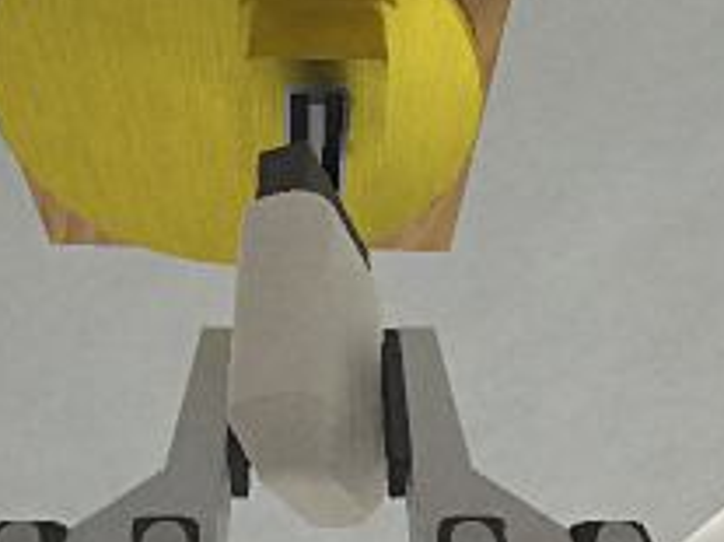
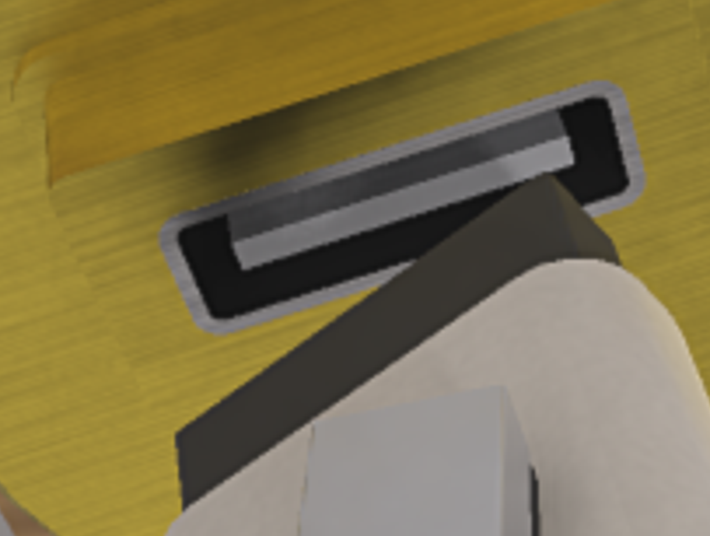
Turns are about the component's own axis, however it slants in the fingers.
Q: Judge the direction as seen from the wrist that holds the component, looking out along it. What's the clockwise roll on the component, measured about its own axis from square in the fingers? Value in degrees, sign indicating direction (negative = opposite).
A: -21

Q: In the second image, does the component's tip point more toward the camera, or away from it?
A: Away

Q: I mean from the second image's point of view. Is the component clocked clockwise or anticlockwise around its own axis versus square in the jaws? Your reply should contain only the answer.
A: Anticlockwise

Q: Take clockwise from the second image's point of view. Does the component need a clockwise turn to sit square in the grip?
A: Yes

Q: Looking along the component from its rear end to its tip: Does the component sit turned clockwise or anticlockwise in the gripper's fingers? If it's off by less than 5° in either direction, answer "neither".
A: Anticlockwise
